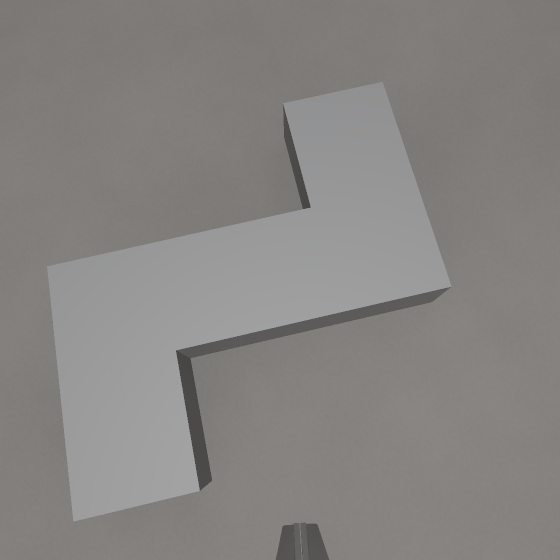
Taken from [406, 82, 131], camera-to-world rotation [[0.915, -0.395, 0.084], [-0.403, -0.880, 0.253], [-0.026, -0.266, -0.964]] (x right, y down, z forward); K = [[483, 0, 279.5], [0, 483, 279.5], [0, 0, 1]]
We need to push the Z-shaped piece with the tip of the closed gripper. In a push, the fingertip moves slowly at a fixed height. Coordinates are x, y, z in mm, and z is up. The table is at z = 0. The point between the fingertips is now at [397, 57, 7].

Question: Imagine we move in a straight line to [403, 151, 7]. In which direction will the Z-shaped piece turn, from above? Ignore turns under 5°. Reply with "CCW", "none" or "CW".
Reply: CW
